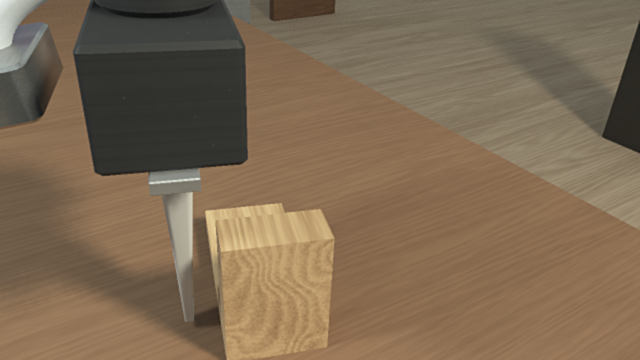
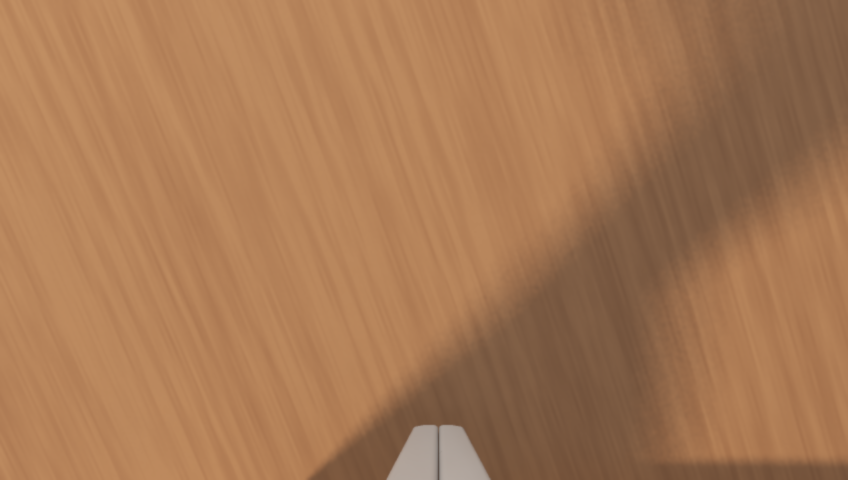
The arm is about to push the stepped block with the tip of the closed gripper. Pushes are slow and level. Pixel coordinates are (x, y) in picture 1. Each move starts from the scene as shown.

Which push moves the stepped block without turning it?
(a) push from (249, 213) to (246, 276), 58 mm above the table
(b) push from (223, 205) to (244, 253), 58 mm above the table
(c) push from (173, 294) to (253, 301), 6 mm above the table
(c)

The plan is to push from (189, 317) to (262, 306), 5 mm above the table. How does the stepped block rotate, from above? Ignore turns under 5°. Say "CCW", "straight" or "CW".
CCW

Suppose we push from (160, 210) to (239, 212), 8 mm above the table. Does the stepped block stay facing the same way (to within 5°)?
No.

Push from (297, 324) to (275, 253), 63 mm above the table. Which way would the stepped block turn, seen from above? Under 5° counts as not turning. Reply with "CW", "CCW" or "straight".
straight

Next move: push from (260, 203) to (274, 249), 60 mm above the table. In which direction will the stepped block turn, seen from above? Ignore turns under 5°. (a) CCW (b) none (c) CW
b

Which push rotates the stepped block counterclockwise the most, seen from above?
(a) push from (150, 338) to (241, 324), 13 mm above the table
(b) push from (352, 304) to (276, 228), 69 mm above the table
(a)

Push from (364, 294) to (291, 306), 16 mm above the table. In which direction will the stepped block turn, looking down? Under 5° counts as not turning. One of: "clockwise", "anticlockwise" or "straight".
clockwise

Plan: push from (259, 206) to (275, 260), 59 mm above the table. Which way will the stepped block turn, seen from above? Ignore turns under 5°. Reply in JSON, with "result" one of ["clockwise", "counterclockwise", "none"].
{"result": "none"}
